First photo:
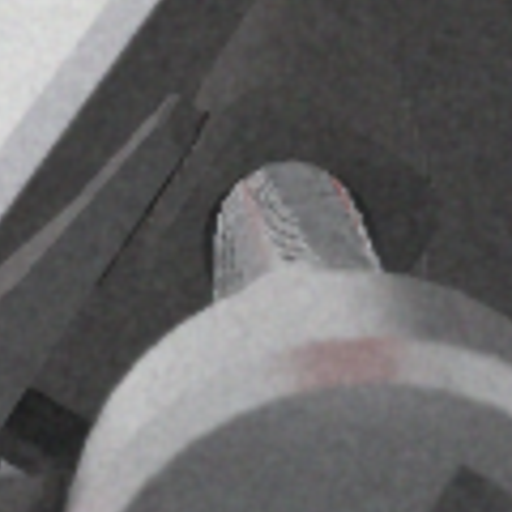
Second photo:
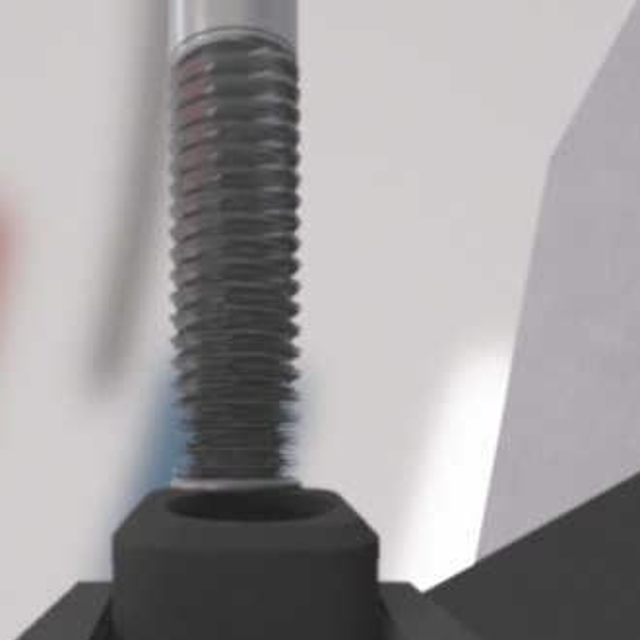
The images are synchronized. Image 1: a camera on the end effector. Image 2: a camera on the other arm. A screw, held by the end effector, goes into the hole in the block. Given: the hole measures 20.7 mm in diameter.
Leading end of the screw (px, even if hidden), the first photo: (288, 228)
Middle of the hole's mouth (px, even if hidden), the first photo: (289, 247)
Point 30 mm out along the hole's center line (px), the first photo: (285, 322)
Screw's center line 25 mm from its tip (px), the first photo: (296, 270)
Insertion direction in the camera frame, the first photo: [-0.02, -0.23, 0.97]
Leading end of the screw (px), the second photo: (236, 488)
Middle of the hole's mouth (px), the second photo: (250, 504)
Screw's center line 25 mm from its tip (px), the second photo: (235, 319)
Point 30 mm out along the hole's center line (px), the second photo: (250, 292)
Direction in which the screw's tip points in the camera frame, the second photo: [0.01, 1.00, -0.04]
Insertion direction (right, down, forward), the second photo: [0.00, 1.00, 0.06]
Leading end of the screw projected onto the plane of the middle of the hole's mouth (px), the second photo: (236, 501)
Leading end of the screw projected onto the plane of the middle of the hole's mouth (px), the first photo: (288, 225)
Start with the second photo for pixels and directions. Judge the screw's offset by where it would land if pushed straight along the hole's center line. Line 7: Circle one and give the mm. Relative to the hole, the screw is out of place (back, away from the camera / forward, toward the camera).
Back, away from the camera, 2.6 mm
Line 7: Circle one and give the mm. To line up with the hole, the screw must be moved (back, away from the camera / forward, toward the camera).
Forward, toward the camera, 2.6 mm
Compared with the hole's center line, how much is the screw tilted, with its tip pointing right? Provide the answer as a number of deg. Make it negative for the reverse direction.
0
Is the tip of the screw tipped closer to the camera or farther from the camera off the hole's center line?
Closer
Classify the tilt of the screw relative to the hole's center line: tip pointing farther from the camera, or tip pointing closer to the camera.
Closer
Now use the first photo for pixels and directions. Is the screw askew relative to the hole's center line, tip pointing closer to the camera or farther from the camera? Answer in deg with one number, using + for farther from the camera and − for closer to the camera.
5
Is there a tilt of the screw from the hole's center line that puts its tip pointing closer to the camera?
No
